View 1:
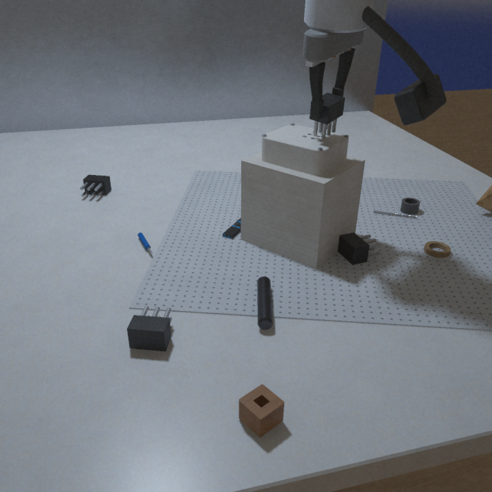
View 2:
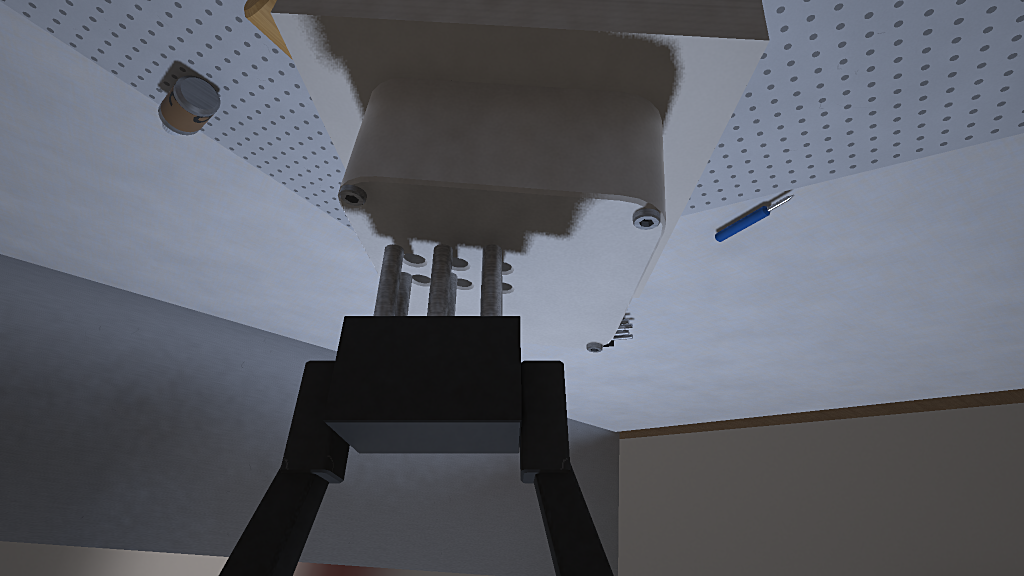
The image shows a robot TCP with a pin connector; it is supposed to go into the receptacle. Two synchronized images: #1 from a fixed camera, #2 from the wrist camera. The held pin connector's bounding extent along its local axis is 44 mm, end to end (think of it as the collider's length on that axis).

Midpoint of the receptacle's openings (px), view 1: (314, 135)
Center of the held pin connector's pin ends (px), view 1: (324, 133)
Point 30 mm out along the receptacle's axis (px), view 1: (316, 111)
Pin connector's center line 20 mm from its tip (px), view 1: (326, 118)
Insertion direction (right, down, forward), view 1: [-0.01, 0.87, 0.50]
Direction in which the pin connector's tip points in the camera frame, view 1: [-0.01, 0.79, 0.62]
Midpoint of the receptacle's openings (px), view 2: (459, 274)
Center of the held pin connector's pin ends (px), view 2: (446, 263)
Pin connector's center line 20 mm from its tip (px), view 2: (440, 334)
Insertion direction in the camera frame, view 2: [0.11, -0.89, 0.45]
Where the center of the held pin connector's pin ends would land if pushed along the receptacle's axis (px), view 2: (448, 249)
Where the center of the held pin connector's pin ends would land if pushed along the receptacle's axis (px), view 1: (324, 136)

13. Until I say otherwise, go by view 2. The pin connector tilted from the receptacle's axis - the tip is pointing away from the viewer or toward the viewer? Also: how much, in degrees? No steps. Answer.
6° away

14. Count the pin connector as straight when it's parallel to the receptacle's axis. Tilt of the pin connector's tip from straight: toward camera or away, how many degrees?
Away, 6°

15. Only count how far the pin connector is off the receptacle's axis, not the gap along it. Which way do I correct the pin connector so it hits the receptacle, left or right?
right

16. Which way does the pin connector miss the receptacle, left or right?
left

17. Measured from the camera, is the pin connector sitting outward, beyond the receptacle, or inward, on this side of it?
Inward

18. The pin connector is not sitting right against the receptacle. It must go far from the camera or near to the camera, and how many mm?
Far from the camera, by 13.0 mm.

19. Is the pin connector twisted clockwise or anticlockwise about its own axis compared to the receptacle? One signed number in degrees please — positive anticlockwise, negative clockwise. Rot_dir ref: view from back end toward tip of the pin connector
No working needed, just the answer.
-1

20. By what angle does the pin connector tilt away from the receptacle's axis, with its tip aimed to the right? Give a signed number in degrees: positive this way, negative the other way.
-5

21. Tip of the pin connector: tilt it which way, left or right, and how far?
5° to the right

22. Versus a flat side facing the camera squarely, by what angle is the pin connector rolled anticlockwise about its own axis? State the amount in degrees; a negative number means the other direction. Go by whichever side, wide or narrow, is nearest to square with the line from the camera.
9

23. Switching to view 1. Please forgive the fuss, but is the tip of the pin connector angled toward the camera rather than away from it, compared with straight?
No

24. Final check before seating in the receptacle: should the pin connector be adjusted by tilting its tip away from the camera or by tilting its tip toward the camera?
It should be adjusted by tilting its tip 8° toward the camera.
